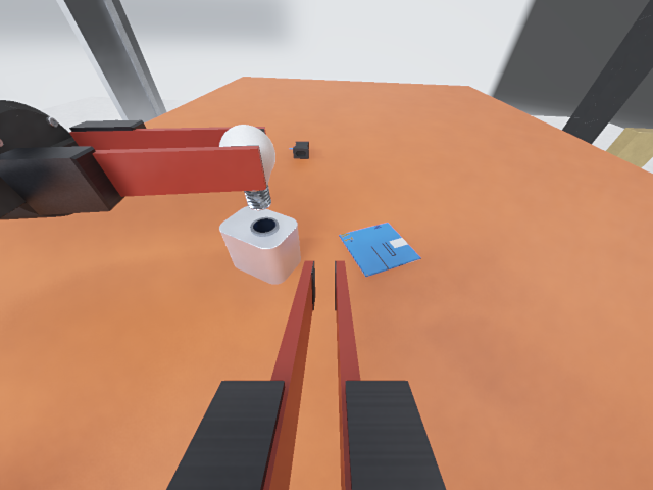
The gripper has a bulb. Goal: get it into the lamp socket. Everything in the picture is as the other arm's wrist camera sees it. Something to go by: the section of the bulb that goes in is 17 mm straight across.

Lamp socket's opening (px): (264, 225)
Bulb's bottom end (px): (259, 204)
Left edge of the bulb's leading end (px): (248, 205)
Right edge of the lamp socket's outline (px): (275, 223)
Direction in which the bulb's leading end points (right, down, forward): [-0.05, 0.67, 0.74]
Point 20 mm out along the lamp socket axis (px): (259, 204)
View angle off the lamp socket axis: 53 degrees
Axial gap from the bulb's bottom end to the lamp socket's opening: 23.7 mm
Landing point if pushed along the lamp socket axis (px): (265, 229)
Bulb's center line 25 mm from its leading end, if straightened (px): (252, 171)
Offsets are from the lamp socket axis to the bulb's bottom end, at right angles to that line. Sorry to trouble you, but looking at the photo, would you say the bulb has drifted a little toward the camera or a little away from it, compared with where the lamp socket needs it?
toward
